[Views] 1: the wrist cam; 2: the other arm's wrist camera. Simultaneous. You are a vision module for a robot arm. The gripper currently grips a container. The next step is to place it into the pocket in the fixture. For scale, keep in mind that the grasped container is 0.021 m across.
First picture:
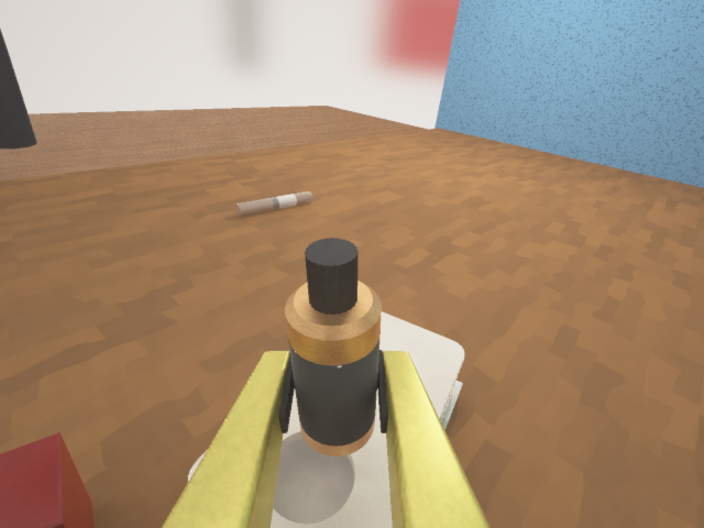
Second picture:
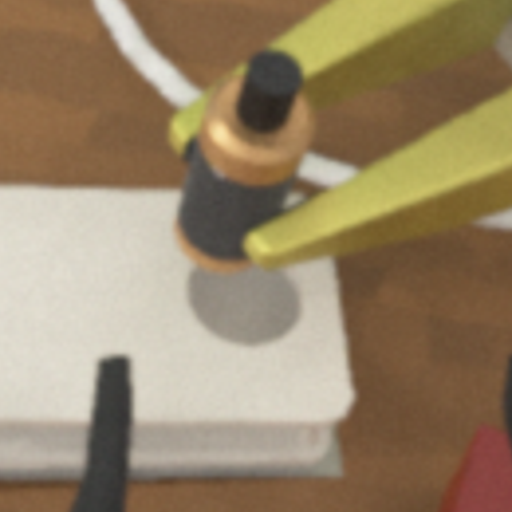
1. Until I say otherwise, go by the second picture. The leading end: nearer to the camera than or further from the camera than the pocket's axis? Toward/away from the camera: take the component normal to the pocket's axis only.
Further
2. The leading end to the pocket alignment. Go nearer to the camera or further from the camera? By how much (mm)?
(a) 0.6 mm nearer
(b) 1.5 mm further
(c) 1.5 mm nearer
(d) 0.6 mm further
c
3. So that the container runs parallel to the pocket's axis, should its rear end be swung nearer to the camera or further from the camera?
Further
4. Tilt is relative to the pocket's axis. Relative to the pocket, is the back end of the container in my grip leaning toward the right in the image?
Yes
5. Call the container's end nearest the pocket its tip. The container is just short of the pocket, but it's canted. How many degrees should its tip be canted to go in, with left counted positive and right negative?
-2.1°
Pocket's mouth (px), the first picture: (309, 472)
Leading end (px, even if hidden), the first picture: (337, 423)
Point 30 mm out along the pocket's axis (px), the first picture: (308, 411)
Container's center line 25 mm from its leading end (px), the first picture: (335, 364)
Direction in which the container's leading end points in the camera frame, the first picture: [0.00, 0.83, 0.56]
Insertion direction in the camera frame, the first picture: [-0.06, 0.83, 0.56]
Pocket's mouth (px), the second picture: (245, 293)
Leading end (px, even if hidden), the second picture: (220, 235)
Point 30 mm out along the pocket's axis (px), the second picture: (269, 219)
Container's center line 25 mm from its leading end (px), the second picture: (241, 172)
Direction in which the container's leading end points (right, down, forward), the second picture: [-0.15, 0.53, 0.83]
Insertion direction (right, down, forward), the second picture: [-0.13, 0.58, 0.81]
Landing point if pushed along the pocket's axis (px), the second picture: (209, 276)
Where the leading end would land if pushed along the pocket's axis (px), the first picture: (335, 456)
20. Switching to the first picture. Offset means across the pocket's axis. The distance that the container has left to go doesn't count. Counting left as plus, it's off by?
-7.8 mm
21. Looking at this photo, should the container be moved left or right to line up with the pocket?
It should be moved left.
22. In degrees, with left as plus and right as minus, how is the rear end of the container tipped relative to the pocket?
+3.2°
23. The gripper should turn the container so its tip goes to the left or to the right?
So the tip goes to the left.
